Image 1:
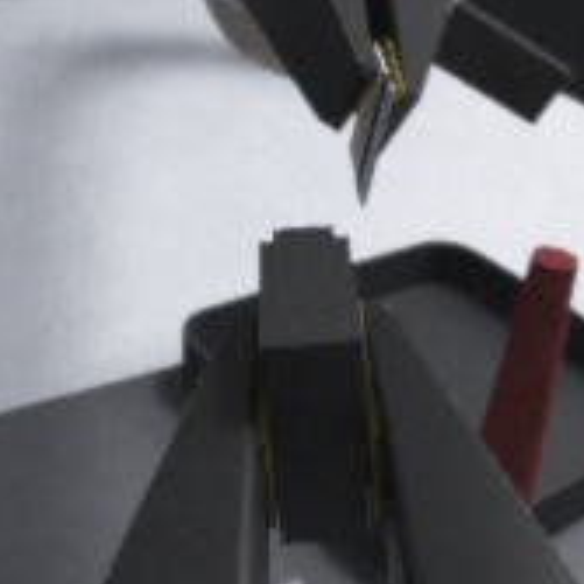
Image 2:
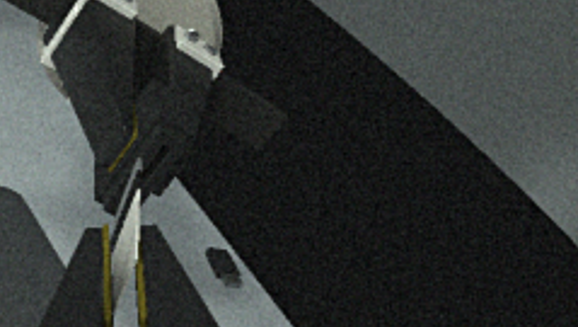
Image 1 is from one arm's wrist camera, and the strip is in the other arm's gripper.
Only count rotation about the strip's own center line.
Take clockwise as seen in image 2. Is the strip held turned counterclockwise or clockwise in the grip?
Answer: clockwise
